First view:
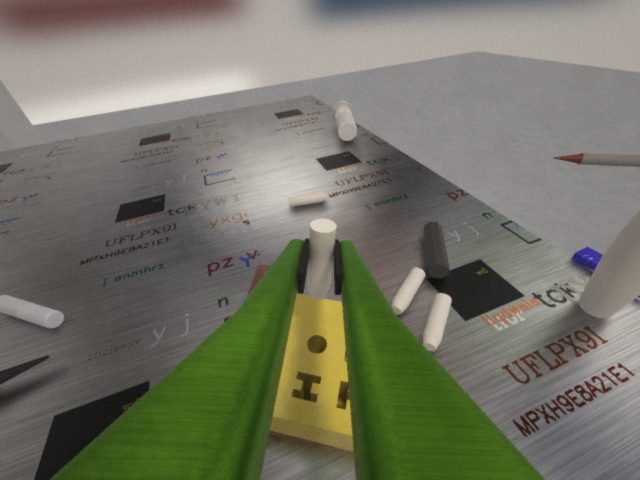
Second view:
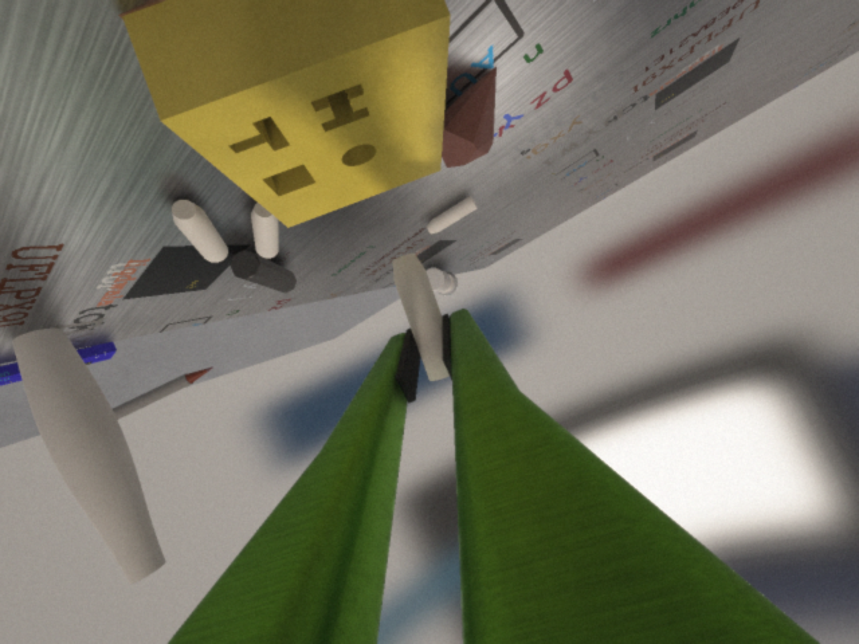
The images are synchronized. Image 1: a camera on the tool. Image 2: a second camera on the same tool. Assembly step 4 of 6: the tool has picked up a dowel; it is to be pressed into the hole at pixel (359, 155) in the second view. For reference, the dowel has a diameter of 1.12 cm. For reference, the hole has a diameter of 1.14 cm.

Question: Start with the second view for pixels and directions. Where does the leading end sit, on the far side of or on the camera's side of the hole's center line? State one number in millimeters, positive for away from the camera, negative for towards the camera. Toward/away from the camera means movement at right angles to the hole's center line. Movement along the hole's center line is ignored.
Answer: 8.9
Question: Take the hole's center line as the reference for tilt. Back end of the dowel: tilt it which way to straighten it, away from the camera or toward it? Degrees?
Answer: Toward the camera, 6°
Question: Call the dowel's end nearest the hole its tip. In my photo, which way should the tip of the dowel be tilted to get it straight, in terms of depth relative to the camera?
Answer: Away from the camera
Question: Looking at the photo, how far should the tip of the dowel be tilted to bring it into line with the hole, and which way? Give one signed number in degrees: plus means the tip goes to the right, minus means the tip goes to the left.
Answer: -2°
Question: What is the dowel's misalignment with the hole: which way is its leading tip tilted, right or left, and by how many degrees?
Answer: Right, 2 degrees
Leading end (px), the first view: (317, 294)
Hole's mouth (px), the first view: (316, 344)
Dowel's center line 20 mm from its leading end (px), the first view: (320, 264)
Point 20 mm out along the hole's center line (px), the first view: (317, 324)
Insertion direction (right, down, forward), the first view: [-0.02, 0.74, 0.67]
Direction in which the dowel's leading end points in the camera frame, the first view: [-0.06, 0.80, 0.59]
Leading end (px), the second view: (403, 257)
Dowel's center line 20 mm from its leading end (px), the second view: (423, 314)
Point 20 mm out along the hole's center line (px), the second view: (382, 214)
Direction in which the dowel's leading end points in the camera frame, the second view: [-0.33, -0.94, -0.07]
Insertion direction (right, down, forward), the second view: [-0.36, -0.93, 0.03]
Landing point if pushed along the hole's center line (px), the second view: (368, 167)
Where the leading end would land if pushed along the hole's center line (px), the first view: (317, 330)
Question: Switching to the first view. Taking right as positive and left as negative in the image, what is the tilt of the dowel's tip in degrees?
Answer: -3°
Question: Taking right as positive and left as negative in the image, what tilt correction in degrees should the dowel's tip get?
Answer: 3°
